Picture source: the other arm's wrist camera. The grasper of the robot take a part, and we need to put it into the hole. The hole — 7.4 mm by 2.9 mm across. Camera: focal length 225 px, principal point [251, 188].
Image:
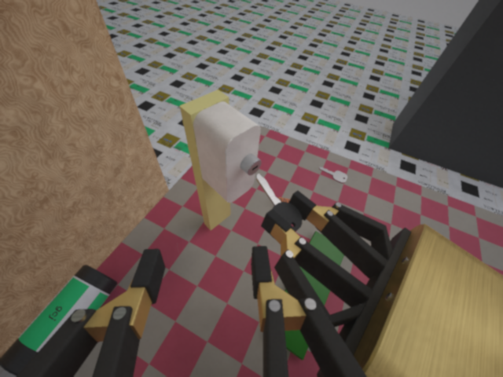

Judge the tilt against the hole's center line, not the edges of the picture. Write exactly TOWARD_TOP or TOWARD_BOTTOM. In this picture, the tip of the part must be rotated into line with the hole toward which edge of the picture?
TOWARD_BOTTOM
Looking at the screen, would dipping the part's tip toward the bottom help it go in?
Yes
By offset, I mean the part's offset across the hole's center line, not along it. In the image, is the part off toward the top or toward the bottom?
Bottom
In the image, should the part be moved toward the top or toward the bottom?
Top
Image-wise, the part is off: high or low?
Low
